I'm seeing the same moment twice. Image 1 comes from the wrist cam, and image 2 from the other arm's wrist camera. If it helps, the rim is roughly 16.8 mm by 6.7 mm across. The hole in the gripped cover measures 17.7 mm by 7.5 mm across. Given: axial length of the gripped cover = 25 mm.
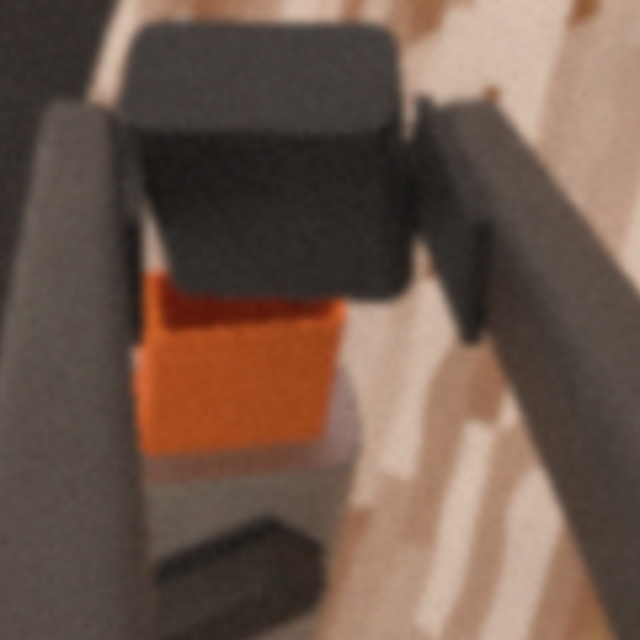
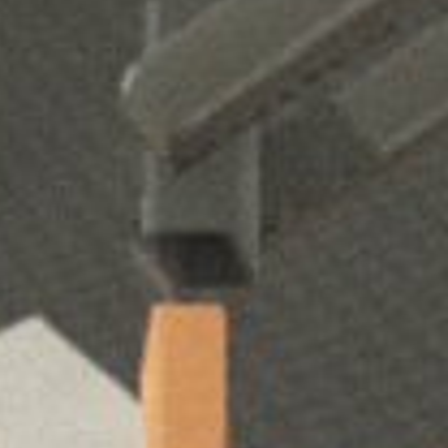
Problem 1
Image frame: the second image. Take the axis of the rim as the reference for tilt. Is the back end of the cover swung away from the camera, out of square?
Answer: No
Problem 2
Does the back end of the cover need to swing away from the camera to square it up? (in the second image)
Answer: Yes
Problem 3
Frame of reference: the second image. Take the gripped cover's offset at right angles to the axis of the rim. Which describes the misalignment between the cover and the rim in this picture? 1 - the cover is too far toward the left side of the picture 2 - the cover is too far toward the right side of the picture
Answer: 2
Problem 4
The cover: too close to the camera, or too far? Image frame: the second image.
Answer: Too far
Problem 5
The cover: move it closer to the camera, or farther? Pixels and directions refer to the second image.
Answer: Closer
